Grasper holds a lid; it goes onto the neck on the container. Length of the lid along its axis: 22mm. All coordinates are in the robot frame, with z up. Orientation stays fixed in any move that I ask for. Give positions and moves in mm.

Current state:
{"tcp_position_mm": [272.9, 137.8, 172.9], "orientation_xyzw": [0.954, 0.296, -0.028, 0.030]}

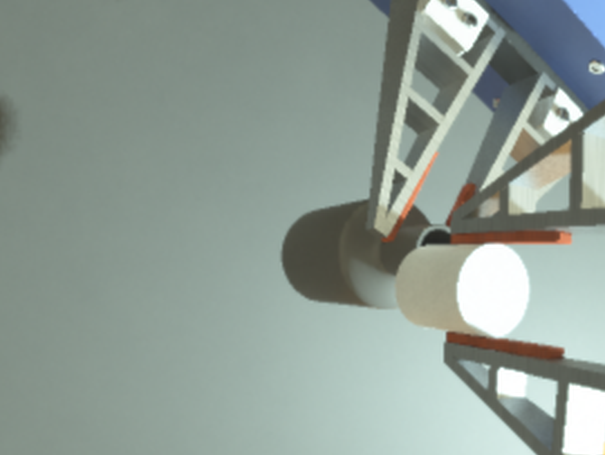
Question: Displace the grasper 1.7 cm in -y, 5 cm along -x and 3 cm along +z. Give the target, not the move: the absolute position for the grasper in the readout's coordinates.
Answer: [222.9, 120.8, 202.9]
